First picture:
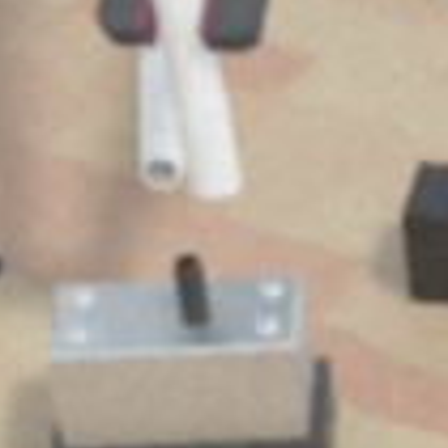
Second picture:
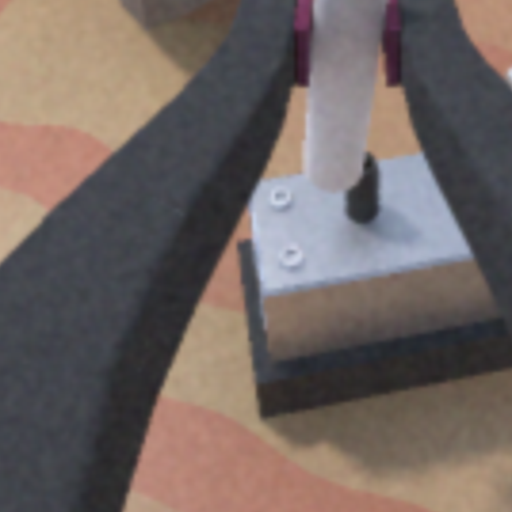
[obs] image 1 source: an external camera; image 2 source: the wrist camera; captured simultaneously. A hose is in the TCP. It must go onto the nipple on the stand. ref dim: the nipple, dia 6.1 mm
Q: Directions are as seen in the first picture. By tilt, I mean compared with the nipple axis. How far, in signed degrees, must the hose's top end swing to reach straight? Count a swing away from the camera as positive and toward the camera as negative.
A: -7°

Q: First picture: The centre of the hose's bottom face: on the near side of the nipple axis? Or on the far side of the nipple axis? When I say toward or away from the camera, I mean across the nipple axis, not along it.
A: Far side

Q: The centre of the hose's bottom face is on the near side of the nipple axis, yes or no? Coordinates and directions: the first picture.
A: No

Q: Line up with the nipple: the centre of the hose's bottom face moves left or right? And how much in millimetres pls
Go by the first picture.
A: 7.5 mm left

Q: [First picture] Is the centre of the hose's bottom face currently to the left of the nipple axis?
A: No

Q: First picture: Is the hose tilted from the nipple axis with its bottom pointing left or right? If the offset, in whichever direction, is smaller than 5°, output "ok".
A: ok

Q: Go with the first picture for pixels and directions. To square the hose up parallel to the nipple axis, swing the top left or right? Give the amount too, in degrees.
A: 1° right
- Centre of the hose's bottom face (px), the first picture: x=215, y=186
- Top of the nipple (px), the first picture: x=186, y=260
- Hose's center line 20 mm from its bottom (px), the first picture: x=197, y=90
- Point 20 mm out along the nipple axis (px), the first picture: x=171, y=173
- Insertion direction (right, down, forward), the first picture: [0.05, 0.72, 0.70]
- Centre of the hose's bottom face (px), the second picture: x=333, y=165
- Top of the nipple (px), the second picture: x=362, y=162
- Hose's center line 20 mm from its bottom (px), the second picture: x=340, y=95
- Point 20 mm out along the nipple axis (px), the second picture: x=363, y=86
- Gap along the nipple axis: 11.3 mm
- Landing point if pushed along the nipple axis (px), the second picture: x=333, y=207
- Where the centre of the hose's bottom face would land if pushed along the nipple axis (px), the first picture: x=223, y=235

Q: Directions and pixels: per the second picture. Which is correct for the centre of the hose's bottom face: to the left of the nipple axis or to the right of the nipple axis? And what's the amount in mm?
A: 4.8 mm left

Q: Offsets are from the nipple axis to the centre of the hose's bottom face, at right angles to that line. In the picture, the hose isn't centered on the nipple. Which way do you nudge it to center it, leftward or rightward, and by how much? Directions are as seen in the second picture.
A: Rightward, 4.8 mm
